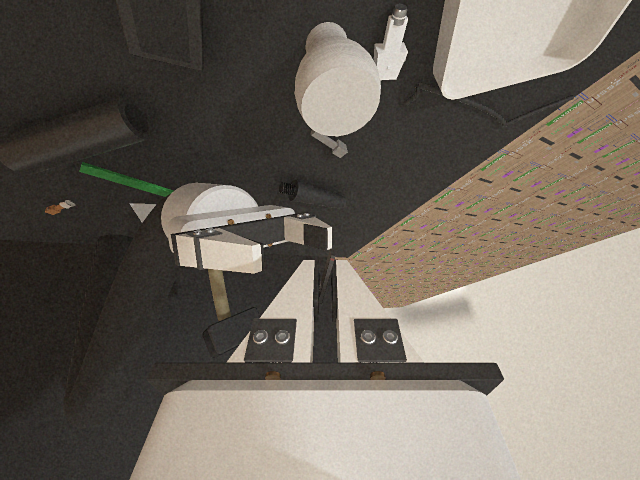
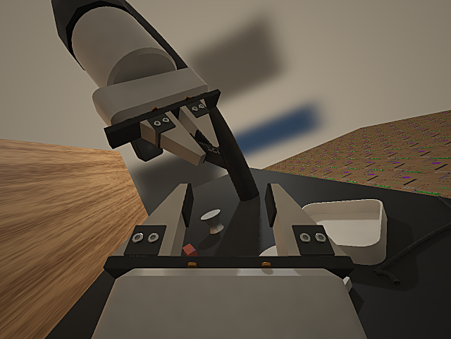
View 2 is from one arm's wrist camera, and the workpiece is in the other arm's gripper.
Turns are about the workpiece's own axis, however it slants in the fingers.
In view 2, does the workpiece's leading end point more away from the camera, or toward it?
toward

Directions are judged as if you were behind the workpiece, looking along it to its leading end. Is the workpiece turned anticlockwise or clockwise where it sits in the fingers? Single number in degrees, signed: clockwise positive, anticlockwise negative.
16

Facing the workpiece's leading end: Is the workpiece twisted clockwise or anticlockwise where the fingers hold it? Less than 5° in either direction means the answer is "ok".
anticlockwise

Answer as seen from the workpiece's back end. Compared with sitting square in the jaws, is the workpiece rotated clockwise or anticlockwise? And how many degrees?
16° clockwise

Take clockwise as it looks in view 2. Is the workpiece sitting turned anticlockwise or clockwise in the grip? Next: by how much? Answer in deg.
16° anticlockwise
